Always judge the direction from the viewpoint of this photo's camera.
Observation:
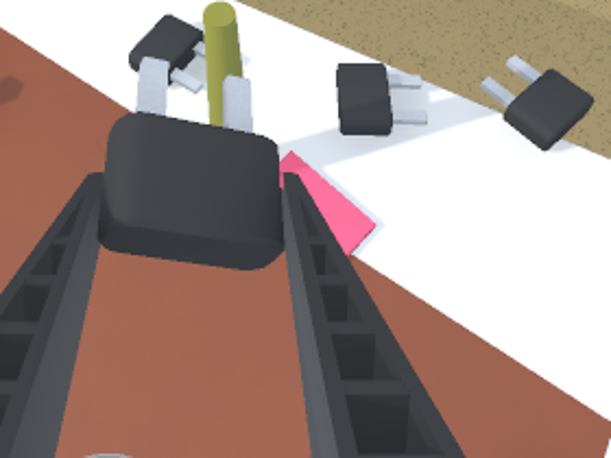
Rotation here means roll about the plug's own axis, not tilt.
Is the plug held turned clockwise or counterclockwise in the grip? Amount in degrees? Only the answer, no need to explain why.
22° clockwise
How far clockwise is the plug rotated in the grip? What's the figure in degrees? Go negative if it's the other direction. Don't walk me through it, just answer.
22
